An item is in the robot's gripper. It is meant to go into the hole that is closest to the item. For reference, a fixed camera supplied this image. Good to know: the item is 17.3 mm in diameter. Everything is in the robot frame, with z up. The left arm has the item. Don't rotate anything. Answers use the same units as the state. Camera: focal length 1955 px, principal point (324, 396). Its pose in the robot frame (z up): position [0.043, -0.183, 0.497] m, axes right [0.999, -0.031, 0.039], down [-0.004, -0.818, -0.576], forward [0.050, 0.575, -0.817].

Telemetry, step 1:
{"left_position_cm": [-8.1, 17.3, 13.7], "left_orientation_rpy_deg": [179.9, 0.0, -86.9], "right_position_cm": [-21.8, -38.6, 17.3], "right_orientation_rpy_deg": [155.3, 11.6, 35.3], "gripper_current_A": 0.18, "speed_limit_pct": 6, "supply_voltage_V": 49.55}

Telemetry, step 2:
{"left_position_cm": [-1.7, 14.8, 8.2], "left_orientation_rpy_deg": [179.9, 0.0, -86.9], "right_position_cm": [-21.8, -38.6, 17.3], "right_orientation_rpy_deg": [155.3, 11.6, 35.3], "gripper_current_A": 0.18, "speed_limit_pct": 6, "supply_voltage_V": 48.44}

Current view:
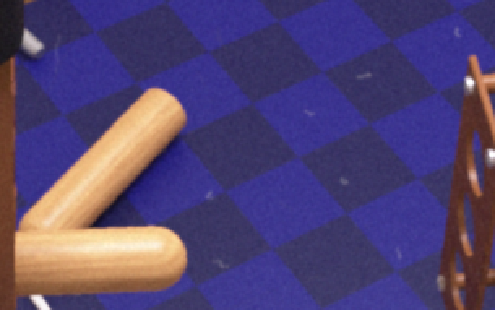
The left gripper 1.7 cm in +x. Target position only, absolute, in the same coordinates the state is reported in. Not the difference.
[0.0, 14.8, 8.2]
